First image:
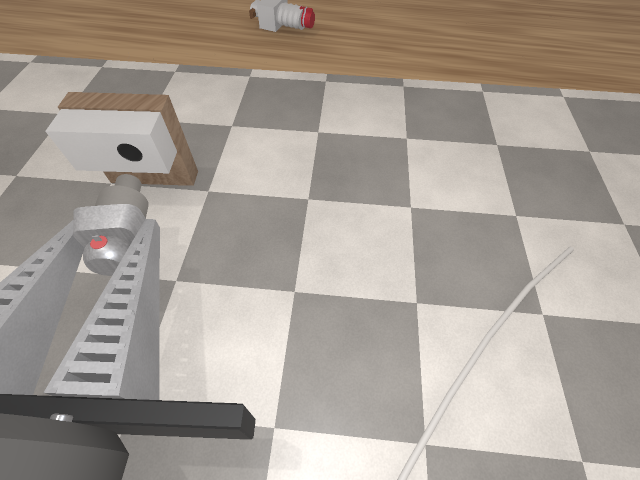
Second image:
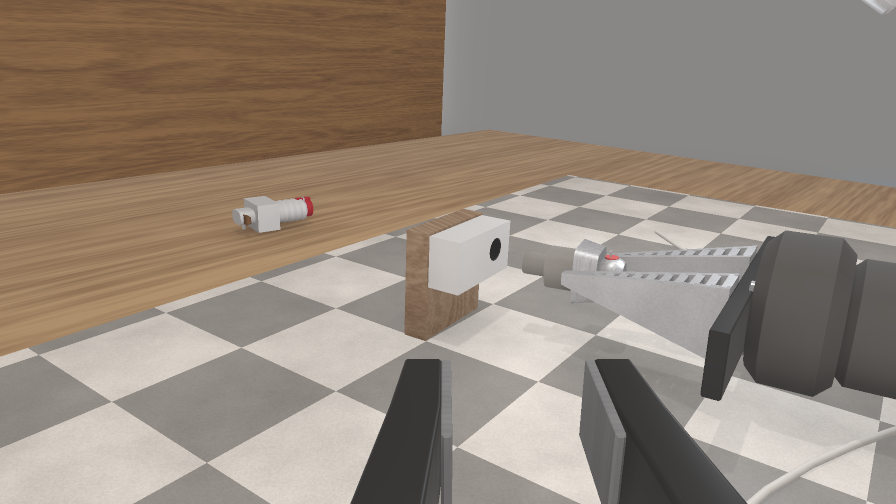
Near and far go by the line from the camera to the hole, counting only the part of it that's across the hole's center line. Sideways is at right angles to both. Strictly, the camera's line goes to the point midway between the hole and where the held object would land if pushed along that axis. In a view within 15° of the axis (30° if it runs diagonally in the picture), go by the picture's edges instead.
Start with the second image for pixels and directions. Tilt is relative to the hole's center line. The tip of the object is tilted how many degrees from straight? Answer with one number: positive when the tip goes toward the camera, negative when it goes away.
+8°

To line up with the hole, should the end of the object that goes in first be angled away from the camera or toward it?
away

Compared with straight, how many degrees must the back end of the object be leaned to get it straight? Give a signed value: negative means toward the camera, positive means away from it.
-8°

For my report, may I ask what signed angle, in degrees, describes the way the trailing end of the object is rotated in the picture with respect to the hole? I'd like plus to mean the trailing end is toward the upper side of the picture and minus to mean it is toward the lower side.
+4°

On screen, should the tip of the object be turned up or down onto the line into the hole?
up

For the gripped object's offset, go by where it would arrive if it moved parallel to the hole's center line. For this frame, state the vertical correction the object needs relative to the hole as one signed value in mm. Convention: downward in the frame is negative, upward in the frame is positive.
+3 mm

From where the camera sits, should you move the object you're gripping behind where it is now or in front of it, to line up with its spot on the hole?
In front
